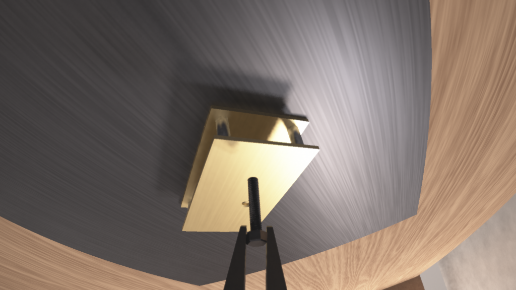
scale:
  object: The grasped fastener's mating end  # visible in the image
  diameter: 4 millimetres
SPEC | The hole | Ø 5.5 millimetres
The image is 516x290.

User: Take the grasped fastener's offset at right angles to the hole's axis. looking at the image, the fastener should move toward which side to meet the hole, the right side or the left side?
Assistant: the left side

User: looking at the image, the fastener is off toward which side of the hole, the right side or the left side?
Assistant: the right side

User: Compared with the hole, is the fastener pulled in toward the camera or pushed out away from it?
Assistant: Pulled in

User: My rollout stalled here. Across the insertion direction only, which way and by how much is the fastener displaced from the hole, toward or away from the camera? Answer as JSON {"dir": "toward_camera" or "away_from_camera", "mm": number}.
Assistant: {"dir": "toward_camera", "mm": 36}

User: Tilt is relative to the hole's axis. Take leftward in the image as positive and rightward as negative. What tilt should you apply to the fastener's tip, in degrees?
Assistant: 6°

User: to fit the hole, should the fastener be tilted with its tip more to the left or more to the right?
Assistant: left

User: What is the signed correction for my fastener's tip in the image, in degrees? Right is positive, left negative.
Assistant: -6°
